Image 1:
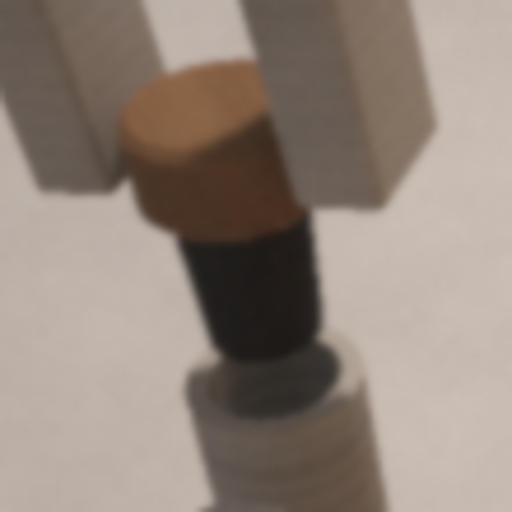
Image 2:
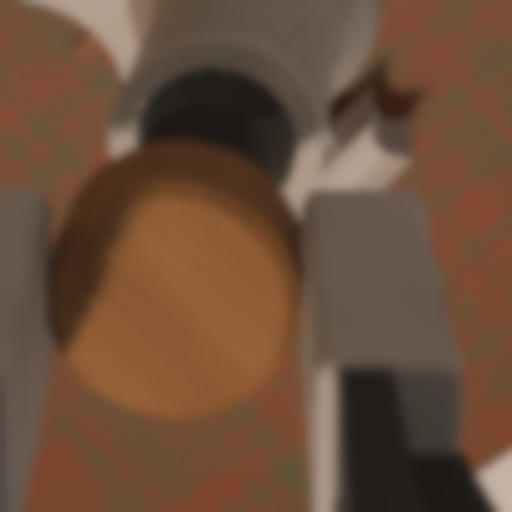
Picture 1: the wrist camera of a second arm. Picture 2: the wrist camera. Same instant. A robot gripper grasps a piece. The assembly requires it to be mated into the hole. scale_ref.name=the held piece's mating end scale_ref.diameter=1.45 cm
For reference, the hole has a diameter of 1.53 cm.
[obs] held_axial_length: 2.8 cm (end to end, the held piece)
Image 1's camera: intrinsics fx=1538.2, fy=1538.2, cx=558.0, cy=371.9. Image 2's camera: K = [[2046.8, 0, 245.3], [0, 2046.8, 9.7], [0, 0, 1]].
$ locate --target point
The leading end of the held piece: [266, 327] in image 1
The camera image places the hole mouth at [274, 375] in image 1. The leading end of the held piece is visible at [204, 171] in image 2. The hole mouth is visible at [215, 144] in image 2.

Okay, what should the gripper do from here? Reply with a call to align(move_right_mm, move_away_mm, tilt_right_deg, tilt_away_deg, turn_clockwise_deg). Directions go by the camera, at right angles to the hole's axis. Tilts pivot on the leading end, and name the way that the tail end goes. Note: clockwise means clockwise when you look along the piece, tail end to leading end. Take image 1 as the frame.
align(-0.3, 0.2, 0, 0, 0)
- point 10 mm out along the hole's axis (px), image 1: [258, 304]
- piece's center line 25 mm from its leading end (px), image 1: [222, 128]
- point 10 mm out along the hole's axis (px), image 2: [205, 184]
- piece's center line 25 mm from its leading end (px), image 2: [173, 290]
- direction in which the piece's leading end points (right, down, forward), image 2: [0.08, -0.30, 0.95]
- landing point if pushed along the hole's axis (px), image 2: [211, 144]
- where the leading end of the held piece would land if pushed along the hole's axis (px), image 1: [277, 376]
